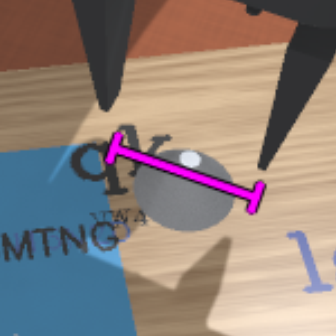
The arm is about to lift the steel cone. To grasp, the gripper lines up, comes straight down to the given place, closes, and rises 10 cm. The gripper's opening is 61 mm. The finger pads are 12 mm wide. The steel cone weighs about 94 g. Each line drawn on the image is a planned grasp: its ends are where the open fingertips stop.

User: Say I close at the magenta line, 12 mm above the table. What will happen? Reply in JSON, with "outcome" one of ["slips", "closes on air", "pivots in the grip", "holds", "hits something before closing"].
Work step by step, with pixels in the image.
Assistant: Open fingertips: (114, 148) and (255, 197)
Way in: clear.
The fingers overlap it by 9 mm from their tips.
They meet a corner or a slope.
That's too steep for friction to hold.
Answer: {"outcome": "slips"}
